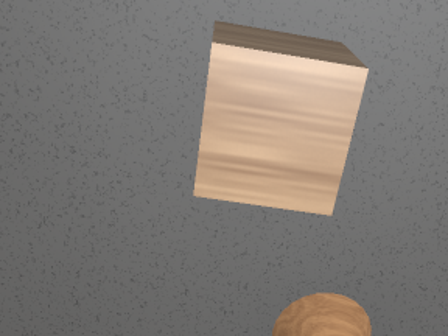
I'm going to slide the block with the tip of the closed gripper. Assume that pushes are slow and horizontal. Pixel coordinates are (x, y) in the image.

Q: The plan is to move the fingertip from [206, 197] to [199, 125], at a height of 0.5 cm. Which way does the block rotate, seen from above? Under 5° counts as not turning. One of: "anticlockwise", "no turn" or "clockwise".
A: clockwise
